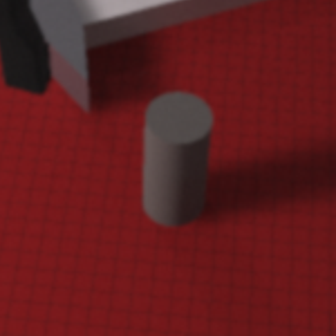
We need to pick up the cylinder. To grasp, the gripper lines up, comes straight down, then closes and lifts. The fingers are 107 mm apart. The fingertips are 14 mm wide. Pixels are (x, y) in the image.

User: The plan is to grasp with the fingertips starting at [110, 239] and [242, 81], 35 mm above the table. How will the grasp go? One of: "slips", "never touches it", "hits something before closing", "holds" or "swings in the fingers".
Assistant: holds
